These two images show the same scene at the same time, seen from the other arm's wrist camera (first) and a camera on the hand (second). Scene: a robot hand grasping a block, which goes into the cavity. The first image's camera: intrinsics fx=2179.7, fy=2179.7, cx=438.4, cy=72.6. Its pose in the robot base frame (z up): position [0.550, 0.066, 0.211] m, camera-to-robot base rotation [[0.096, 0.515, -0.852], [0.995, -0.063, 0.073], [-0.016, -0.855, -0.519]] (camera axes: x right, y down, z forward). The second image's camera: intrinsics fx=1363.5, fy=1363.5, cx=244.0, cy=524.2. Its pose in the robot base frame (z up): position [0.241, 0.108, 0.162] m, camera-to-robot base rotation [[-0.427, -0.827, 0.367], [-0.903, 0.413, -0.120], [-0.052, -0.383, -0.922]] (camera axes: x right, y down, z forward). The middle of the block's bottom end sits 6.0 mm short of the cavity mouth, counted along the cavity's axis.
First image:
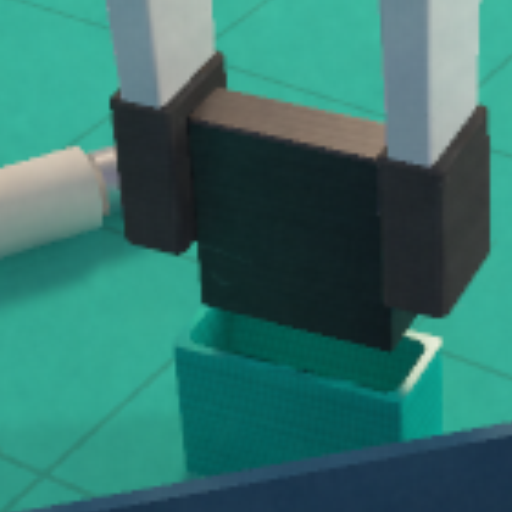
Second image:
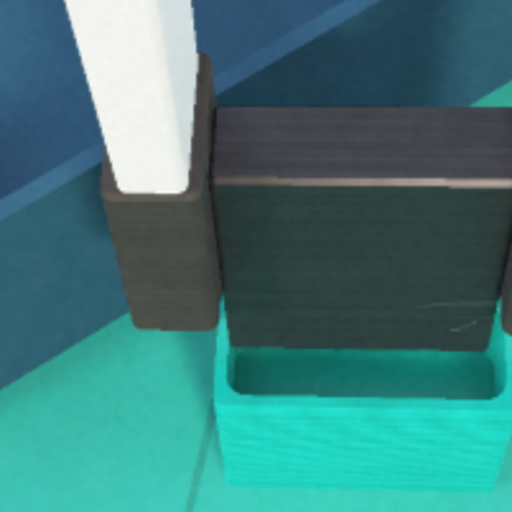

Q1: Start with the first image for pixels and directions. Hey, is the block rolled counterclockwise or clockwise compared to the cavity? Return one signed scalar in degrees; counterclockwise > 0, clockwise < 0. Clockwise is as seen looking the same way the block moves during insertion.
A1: 0

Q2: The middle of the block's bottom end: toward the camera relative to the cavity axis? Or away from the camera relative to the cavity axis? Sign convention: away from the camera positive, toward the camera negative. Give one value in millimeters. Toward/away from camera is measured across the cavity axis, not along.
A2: -1.2

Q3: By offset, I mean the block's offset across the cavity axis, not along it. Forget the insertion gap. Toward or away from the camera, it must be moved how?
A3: Away from the camera

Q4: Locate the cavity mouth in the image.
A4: [306, 341]

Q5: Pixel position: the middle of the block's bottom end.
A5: [308, 312]

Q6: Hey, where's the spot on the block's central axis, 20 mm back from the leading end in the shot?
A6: [302, 191]

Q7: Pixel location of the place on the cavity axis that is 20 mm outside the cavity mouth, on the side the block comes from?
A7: [299, 223]

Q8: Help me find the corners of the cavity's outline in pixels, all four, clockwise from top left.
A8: [224, 290], [431, 342], [395, 395], [182, 340]

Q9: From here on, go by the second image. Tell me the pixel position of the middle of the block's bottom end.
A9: [358, 316]

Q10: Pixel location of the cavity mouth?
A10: [365, 350]

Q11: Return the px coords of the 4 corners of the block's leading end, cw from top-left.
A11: [236, 284], [482, 287], [484, 349], [233, 345]

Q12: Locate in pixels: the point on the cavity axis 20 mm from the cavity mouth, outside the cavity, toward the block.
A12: [371, 252]

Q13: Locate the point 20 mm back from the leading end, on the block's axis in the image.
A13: [363, 211]

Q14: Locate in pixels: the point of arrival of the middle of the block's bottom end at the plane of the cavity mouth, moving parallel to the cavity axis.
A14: [357, 343]

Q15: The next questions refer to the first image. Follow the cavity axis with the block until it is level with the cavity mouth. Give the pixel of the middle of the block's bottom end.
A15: [310, 346]
